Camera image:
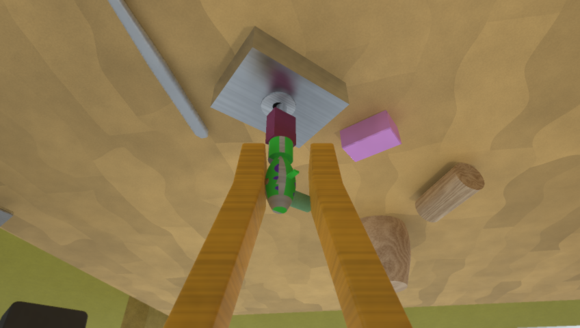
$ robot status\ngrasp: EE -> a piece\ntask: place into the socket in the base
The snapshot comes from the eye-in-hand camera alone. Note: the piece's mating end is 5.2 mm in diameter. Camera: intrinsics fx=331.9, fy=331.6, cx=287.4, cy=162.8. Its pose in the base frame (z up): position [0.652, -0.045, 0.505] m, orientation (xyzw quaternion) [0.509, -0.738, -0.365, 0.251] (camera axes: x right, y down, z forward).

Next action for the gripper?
Shift the piece 1.6 mm left. Then guide it straight in.

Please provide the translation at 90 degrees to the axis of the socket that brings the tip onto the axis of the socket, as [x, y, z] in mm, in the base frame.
[0.6, 1.5, 0.0]

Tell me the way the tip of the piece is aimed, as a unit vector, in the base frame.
[0.00, 0.00, -1.00]

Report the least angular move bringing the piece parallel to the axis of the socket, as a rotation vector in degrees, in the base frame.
[0, 0, 0]

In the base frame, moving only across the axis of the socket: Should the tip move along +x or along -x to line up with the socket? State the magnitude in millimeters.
0.6 mm +x
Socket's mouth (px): [278, 106]
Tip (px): [281, 107]
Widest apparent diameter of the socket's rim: 12 px
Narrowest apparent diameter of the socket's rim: 9 px
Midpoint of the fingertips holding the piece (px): [287, 159]
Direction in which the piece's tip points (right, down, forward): [0.00, -0.79, 0.61]

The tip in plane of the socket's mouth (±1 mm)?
Yes
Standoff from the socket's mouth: 0.2 mm
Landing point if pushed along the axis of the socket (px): [281, 106]
